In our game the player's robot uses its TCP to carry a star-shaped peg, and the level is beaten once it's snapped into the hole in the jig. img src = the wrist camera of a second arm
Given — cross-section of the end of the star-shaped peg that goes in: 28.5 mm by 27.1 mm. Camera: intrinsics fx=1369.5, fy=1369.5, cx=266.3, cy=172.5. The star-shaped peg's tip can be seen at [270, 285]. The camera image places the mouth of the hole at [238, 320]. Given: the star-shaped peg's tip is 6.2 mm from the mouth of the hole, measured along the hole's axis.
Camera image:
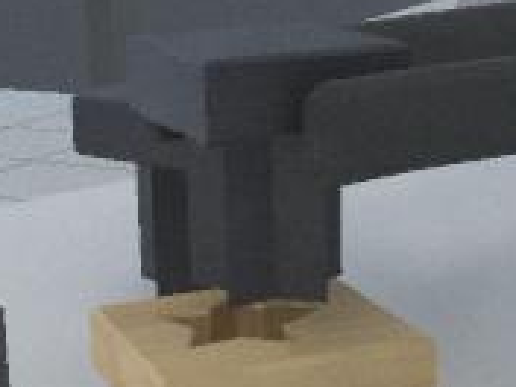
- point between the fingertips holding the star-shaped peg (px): [225, 116]
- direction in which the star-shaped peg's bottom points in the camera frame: [0.03, 0.97, 0.22]
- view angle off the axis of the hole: 71.0 deg
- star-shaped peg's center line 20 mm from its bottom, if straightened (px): [267, 179]
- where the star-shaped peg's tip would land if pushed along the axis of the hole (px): [270, 317]
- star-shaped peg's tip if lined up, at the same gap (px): [237, 288]
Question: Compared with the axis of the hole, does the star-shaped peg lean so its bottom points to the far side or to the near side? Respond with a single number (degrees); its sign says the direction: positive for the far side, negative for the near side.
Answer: 0.0
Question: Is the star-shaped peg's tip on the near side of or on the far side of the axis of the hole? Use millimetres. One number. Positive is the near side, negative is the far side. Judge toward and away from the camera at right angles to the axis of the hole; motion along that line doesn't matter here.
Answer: -1
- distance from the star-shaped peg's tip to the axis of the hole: 6 mm
